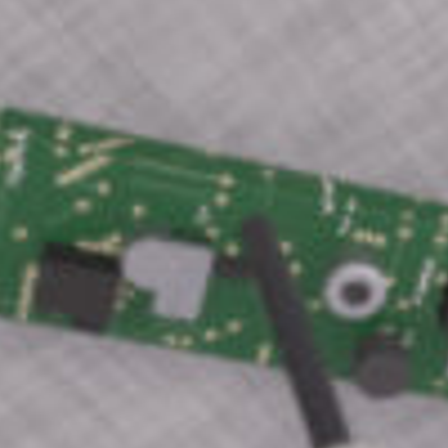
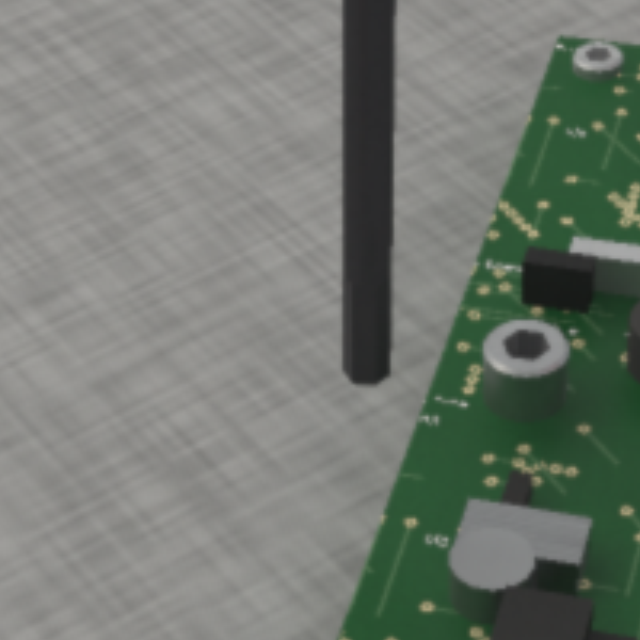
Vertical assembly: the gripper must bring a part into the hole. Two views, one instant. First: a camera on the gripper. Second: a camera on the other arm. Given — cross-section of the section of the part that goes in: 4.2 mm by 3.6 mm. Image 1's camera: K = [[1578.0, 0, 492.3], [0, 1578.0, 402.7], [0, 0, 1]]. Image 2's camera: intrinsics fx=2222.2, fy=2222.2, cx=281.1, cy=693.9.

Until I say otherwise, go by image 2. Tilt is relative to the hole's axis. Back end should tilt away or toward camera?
toward

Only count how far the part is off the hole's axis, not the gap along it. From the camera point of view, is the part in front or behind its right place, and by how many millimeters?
In front, 12.9 mm

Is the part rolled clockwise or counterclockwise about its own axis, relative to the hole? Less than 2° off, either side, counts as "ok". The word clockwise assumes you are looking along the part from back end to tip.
Counterclockwise

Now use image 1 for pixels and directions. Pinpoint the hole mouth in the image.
x=355, y=293

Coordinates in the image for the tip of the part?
x=255, y=226

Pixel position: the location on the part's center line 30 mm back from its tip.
x=306, y=371

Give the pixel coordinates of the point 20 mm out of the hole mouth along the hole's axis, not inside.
x=366, y=381

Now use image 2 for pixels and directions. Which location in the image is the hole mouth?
x=526, y=344

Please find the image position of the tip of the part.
x=366, y=375

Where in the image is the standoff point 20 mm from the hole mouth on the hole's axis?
x=533, y=165

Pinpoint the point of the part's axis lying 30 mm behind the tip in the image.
x=368, y=45

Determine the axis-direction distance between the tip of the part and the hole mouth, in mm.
7.7 mm

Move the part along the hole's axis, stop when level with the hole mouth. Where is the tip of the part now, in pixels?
x=369, y=441

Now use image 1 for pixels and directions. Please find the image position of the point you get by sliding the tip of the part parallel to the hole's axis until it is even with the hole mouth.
x=254, y=195

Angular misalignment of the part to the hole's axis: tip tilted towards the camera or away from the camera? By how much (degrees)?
Towards, 2°

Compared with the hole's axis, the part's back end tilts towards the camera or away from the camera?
Away
